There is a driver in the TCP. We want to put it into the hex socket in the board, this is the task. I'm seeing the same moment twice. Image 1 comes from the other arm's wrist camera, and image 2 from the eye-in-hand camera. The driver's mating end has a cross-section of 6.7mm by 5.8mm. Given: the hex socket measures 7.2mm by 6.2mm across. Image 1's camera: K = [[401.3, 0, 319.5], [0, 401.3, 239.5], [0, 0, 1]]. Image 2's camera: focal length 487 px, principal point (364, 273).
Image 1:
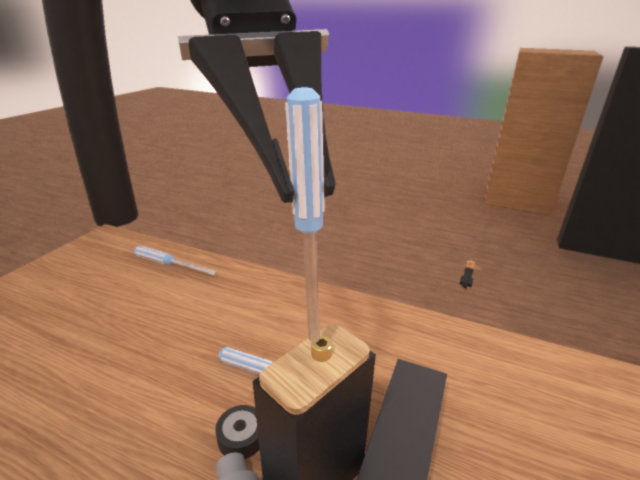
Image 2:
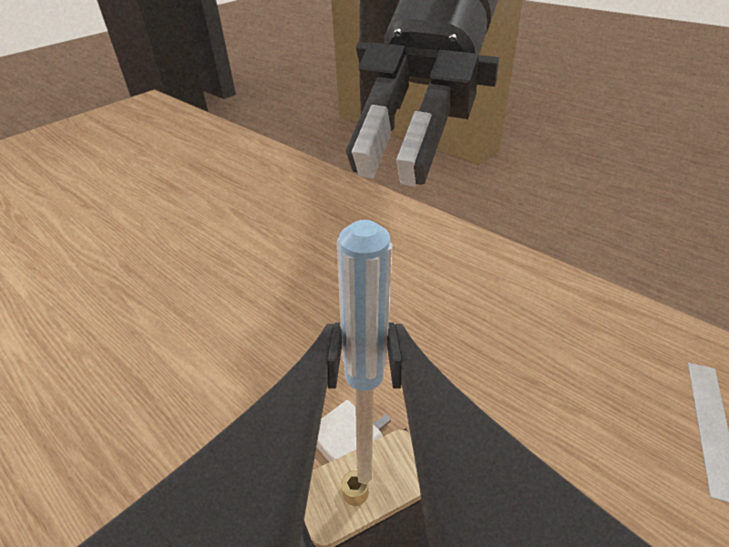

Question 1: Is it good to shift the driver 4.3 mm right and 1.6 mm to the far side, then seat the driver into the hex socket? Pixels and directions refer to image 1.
Not yet. Swing the driver's upper end 2° right, pivoting on its tip. Turn it 15° counterclockwise, as seen from its upper end. Then make that move, and push it straight in.
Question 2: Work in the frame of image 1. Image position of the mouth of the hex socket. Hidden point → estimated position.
(321, 342)
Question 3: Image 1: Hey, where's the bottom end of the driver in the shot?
(314, 339)
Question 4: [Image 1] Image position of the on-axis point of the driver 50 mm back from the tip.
(311, 266)
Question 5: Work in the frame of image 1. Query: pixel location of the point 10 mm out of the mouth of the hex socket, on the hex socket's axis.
(321, 329)
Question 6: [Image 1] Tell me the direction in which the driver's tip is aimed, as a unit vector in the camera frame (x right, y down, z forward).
[0.03, 0.86, 0.50]
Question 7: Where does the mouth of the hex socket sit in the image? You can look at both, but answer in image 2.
(354, 483)
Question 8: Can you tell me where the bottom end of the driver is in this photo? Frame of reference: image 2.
(364, 477)
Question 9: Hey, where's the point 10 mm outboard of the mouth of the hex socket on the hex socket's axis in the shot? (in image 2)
(353, 472)
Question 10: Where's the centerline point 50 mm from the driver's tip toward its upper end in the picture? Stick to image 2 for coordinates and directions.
(364, 413)
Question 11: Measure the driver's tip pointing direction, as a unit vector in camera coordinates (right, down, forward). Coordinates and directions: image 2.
[0.00, 0.76, 0.66]
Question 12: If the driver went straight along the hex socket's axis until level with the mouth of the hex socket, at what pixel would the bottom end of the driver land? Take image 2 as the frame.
(364, 482)
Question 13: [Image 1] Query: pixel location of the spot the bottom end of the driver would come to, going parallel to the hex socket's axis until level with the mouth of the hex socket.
(314, 344)
